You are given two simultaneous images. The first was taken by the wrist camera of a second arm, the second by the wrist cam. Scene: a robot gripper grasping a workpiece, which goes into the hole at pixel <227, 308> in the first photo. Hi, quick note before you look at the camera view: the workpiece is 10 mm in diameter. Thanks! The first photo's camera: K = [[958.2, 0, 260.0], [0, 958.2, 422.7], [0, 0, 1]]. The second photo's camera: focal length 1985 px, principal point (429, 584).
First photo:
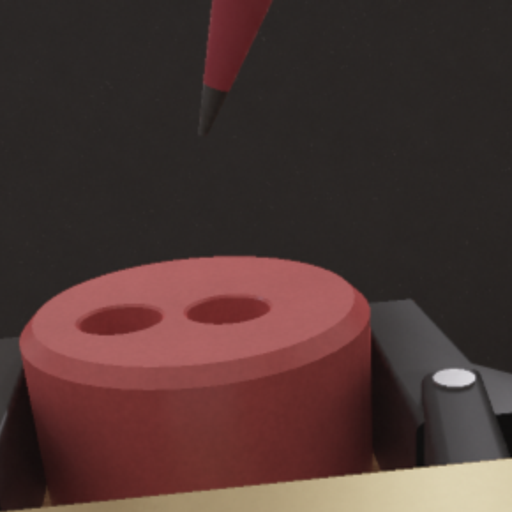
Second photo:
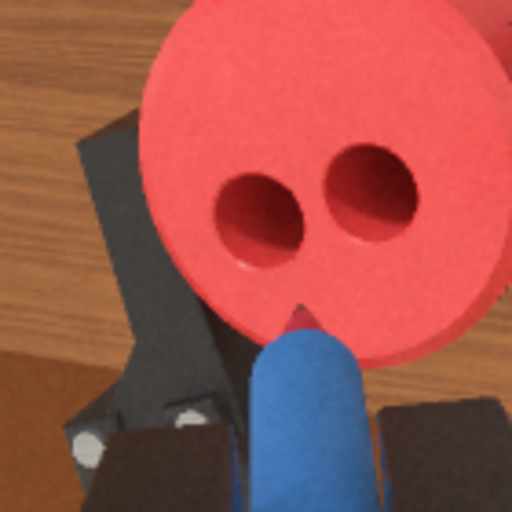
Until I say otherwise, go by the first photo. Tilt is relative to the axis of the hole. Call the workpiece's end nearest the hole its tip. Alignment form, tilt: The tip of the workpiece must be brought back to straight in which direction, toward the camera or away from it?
The tip must be brought back 5° toward the camera.

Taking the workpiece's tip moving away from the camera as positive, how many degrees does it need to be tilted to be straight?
-5°

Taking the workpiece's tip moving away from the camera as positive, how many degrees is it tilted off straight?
5°

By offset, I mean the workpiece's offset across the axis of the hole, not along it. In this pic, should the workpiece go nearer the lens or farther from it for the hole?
Farther

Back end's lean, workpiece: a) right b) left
a

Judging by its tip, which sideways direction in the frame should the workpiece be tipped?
Right

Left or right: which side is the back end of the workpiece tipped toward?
Right

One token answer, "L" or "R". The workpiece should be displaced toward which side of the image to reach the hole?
R
